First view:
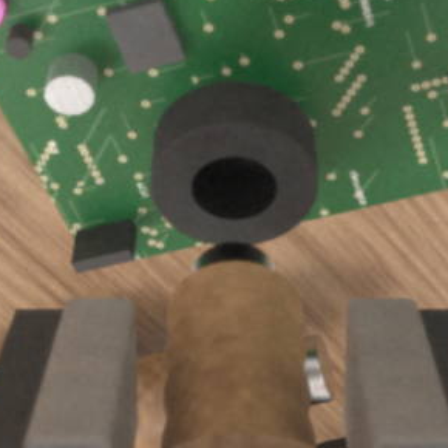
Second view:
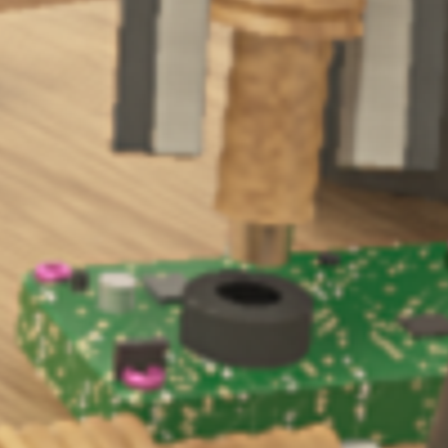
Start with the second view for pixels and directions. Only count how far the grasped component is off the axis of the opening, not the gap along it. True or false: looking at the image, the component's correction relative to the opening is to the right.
False
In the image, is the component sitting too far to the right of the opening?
Yes
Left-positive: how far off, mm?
-1 mm
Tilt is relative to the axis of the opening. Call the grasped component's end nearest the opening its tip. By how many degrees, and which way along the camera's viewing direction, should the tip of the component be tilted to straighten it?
7.4° away from the camera
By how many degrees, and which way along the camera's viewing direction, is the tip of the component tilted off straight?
7.4° toward the camera
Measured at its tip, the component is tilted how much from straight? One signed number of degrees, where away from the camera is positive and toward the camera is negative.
-7.4°
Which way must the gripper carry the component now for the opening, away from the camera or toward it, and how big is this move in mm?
Away from the camera, 6 mm.
